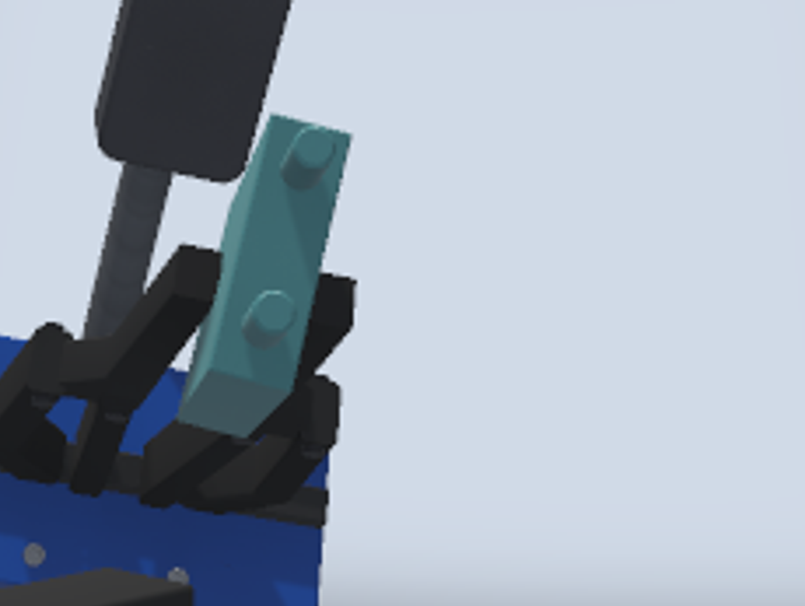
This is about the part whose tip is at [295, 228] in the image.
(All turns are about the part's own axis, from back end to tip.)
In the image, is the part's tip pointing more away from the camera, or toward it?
Toward

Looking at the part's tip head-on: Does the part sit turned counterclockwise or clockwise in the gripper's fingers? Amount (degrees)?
5.2 degrees clockwise

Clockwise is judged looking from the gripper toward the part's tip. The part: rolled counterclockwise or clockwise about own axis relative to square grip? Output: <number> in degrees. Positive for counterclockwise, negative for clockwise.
+5.2
